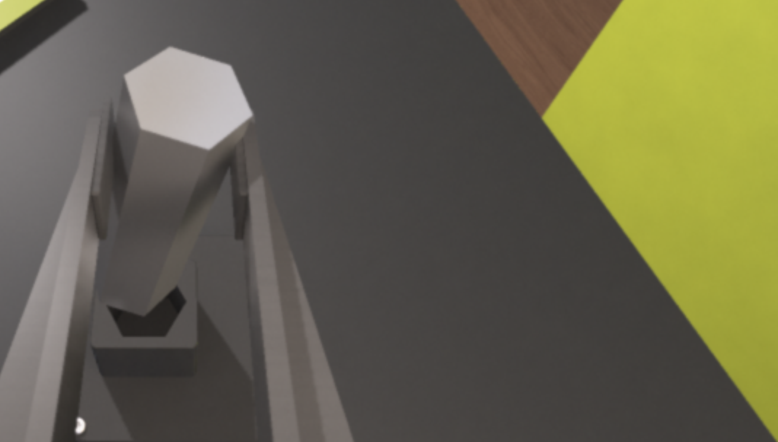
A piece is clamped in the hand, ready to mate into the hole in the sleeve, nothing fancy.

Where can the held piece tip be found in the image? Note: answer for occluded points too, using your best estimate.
(132, 273)
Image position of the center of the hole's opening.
(145, 301)
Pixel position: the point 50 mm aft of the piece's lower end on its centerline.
(158, 192)
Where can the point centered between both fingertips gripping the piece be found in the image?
(172, 120)
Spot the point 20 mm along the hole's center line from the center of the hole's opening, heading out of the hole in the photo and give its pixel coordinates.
(142, 277)
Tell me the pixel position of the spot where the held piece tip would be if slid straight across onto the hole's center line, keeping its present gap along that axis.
(140, 264)
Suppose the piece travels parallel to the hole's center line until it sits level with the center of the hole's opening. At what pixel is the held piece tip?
(138, 309)
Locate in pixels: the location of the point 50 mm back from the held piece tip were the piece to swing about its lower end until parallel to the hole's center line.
(120, 189)
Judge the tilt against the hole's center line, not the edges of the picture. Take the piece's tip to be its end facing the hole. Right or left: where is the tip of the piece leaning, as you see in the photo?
left
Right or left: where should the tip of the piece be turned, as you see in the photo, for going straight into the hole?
right
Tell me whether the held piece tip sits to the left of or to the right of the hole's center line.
left
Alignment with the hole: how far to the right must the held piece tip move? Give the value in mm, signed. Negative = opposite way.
3.0
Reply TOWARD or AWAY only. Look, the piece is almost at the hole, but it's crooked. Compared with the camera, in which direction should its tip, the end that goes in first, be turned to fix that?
TOWARD
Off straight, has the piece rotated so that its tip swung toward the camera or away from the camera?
Away from the camera
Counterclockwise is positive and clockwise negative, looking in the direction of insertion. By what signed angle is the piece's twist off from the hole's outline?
-13°
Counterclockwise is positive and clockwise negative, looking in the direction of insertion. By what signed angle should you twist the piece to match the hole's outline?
+13°
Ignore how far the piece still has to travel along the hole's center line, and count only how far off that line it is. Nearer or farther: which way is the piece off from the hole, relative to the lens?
Nearer
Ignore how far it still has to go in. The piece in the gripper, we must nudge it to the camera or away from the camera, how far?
Away from the camera, 2.7 mm.
